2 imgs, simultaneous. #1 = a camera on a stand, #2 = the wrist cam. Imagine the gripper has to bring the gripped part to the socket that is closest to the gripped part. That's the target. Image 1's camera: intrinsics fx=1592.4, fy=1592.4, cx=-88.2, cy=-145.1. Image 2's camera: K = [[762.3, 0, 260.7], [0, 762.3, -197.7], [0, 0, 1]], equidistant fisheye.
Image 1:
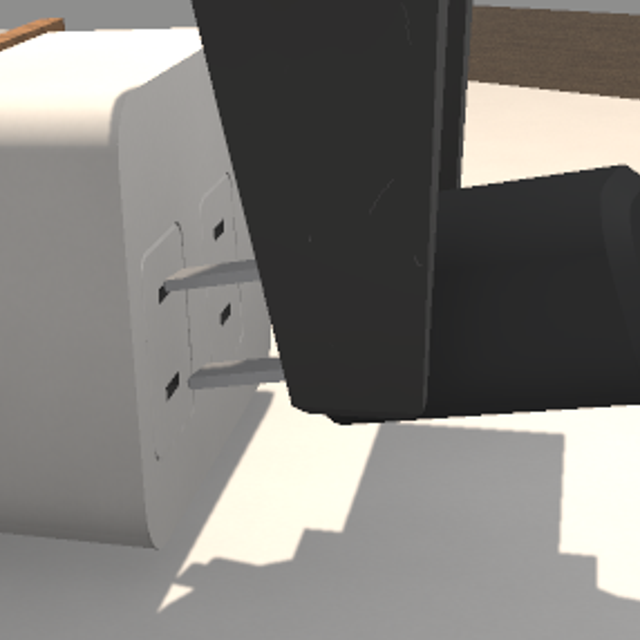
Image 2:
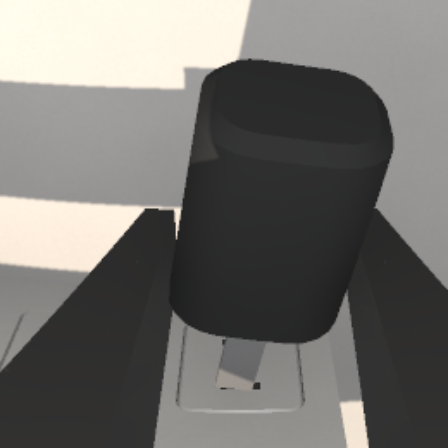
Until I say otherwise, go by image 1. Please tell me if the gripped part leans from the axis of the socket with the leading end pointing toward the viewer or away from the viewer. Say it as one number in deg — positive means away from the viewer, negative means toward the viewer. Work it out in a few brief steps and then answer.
If it were straight, the gripped part would be seen about 76° from end-on
It's seen about 64° from end-on
Its rear end leans 76 - 64 = 12° toward the viewer, so its leading end points away from the viewer
So: 12
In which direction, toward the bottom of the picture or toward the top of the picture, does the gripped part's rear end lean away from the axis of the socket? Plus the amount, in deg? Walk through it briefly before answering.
Leading end at (184, 328)
50 mm back along its center line: (574, 285)
If it were straight, that would be at (595, 347)
The difference has a component of 59.5 px toward the top of the picture
At about 8.89 px/mm, that's 59.5 / 8.89 = 6.7 mm
Its rear end leans asin(6.7 / 50) = 8° that way, so its leading end points toward the bottom of the picture
So: 8 deg up
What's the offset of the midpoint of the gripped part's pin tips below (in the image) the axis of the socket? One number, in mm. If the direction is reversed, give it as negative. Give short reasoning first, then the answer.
Leading end at (184, 328), socket at (169, 338)
Gap along the axis ≈ 1.9 mm
Pushed straight in, it lands at (170, 327)
Its miss has a component of 10.3 px toward the top of the picture
Scale that way ≈ 7.9 px/mm
Offset = 10.3 / 7.9 = 1.3 mm
So: -1.3
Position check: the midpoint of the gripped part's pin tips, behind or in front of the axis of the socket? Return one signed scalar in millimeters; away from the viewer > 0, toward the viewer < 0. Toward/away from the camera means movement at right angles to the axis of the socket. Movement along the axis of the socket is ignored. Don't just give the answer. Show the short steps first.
Image 1: leading end at (184, 328), socket at (169, 338)
Image 2: leading end at (234, 360), socket at (240, 363)
Let g be the gap along the axis, d the offset away from image 1's camera, and s the offset downward in image 1
s ≈ -1.3 mm
In image 1 it looks 2.0 mm out along the axis: 0.97 g + 0.26 d = 2.0
In image 2 it looks -1.0 mm across the axis (right is positive): -0.95 d + 0.31 s = -1.0
Solving: g = 1.9 mm, d = 0.6 mm
So: 0.6
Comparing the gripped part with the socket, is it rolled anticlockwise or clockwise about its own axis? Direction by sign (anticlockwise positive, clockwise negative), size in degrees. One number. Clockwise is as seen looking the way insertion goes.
-1
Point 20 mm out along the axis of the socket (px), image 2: (239, 280)
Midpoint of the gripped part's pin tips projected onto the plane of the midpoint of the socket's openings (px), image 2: (234, 367)
